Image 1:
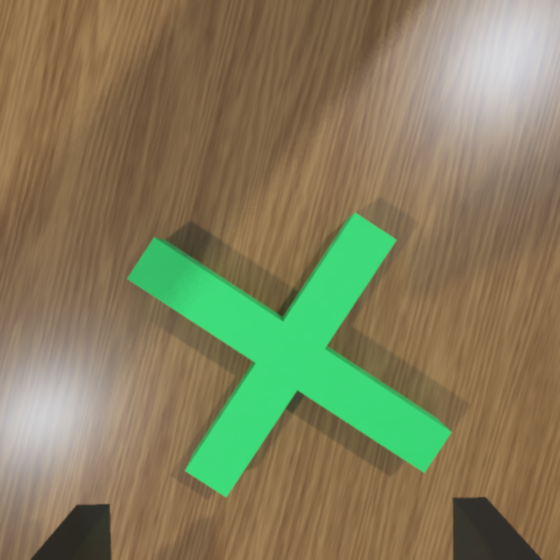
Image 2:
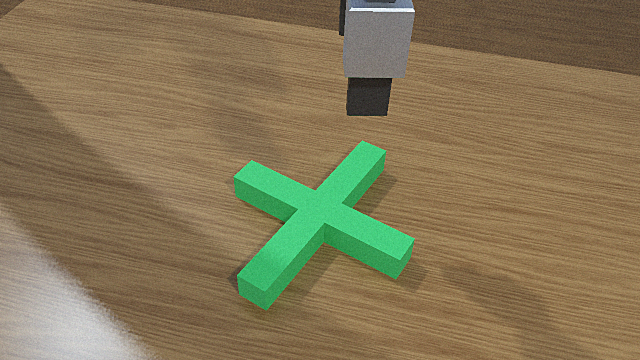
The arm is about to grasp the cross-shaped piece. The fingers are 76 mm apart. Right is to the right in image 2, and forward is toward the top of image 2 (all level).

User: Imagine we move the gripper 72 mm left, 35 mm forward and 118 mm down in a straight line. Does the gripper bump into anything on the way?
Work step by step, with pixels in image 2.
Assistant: Path of the gripper's tip: (360, 70) to (254, 171)
Height above the table: 147 mm to 28 mm
Nothing is in the way.
Answer: No.
